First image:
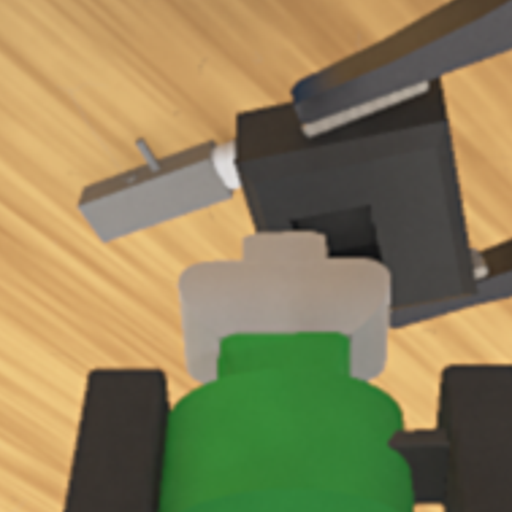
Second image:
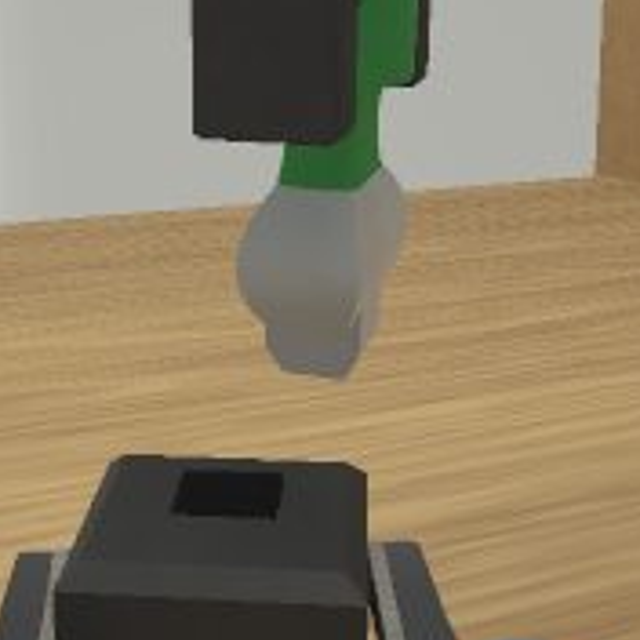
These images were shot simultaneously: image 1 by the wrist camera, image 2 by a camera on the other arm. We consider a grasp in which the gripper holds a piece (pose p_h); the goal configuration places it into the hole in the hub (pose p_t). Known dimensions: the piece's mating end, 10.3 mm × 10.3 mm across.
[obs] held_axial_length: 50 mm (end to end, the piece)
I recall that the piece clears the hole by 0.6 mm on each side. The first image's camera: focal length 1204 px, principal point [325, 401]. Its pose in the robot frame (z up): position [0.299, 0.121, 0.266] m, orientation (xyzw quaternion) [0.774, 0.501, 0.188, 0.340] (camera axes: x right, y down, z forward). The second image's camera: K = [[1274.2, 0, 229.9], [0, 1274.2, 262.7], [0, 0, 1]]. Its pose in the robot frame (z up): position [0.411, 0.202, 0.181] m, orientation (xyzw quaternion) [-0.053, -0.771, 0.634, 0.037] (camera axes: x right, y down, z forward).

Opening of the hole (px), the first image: [337, 245]
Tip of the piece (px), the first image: [284, 254]
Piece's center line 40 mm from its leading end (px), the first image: [286, 470]
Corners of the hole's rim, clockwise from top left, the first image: [289, 221], [369, 205], [384, 269], [307, 283]
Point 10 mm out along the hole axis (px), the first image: [339, 288]
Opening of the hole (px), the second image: [228, 492]
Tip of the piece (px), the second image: [321, 366]
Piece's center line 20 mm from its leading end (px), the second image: [330, 190]
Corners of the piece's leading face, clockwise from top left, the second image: [299, 351], [358, 359], [344, 381], [283, 372]
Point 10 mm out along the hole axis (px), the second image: [228, 407]
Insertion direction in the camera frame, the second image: [0.00, 0.96, 0.27]
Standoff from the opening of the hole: 13 mm
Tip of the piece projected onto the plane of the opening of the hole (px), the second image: [319, 474]
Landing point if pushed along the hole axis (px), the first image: [285, 197]
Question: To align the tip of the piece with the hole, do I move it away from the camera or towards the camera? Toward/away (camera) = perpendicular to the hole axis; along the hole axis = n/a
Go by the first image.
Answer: Away
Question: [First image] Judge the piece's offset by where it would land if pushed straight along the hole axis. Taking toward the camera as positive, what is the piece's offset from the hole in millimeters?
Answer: 9 mm
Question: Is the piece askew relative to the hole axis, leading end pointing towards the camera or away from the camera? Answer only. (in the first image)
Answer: Away
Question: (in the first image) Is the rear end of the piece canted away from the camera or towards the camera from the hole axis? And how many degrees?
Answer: Towards, 2°
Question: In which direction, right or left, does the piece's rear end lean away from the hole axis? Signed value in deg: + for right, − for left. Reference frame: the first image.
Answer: 0
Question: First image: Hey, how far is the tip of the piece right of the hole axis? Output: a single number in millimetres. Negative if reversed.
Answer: -7
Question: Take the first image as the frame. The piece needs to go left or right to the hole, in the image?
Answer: Right
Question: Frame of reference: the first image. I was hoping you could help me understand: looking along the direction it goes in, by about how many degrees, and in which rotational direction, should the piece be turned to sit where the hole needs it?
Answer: 12° counterclockwise
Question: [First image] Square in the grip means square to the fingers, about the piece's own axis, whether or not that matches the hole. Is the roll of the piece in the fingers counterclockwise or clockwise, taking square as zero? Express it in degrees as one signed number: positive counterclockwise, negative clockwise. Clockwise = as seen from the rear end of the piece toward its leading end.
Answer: 0
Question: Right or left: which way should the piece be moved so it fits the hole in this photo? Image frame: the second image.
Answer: left
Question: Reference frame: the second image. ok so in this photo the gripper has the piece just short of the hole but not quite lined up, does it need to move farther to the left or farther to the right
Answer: farther to the left
